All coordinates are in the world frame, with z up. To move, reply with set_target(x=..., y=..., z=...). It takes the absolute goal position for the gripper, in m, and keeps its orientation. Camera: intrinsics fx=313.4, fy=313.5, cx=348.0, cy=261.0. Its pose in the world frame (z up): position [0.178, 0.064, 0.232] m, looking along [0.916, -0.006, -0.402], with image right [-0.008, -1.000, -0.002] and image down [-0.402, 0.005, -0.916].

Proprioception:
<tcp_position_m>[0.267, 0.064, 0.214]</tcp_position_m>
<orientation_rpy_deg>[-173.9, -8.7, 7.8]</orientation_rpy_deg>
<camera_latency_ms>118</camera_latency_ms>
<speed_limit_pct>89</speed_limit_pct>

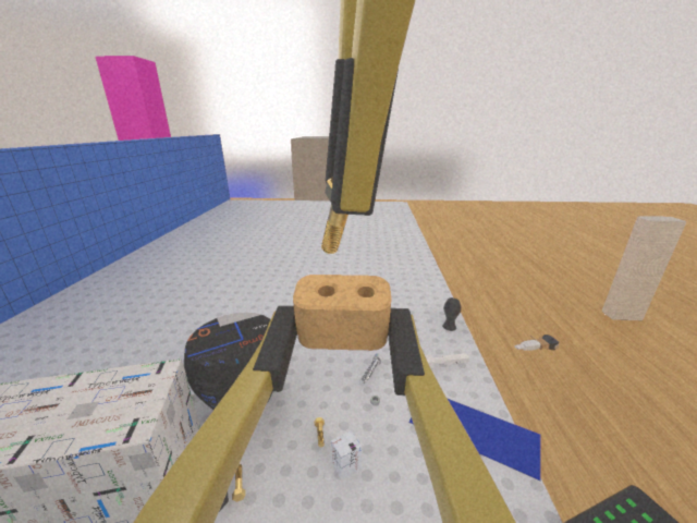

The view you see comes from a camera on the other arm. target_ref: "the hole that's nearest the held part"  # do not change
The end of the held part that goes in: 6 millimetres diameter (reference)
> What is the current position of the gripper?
[0.267, 0.064, 0.214]

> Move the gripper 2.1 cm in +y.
set_target(x=0.267, y=0.085, z=0.214)

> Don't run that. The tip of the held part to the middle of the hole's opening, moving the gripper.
set_target(x=0.266, y=0.065, z=0.199)
